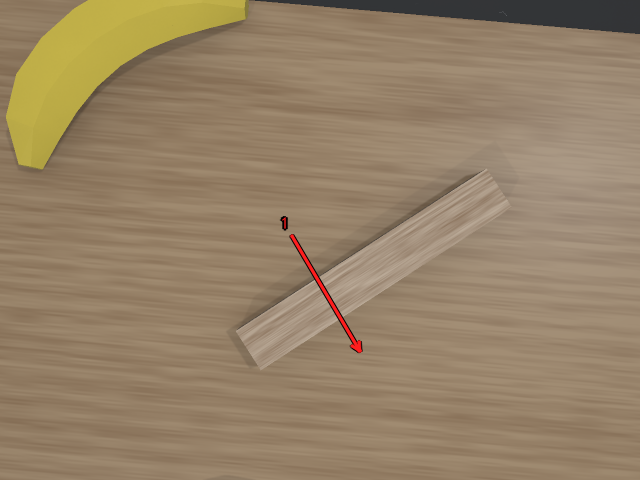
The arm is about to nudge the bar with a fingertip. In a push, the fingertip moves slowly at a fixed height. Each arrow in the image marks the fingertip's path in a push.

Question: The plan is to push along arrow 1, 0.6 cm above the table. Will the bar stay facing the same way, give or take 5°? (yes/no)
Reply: no
